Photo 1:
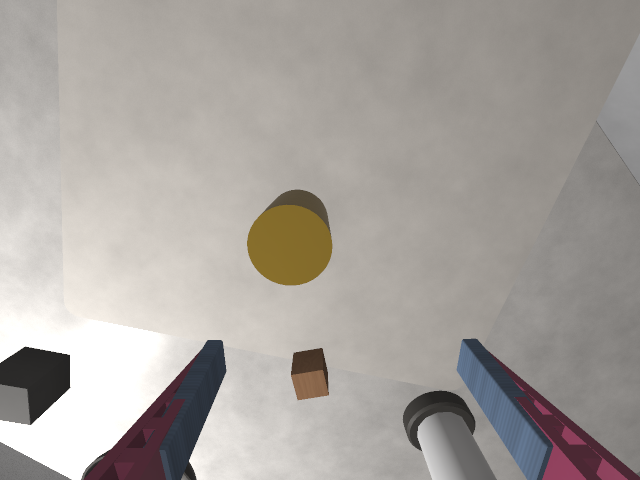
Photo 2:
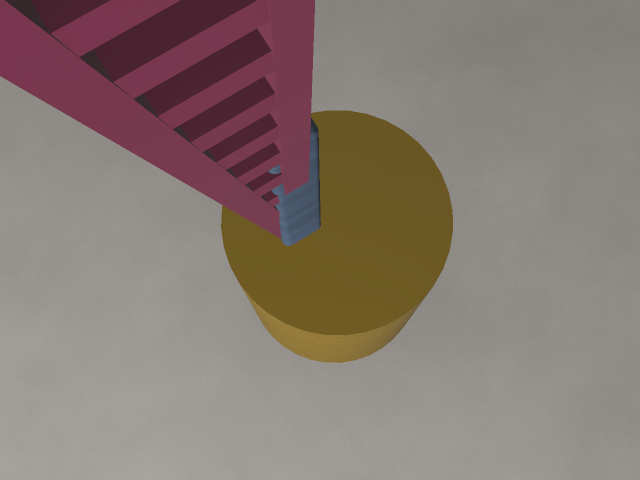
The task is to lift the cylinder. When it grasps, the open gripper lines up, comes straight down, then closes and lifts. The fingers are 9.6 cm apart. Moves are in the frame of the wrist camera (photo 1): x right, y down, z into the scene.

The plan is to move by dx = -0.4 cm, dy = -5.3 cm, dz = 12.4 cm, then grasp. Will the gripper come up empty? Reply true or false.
true

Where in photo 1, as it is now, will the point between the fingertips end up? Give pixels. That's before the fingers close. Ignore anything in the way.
[325, 234]
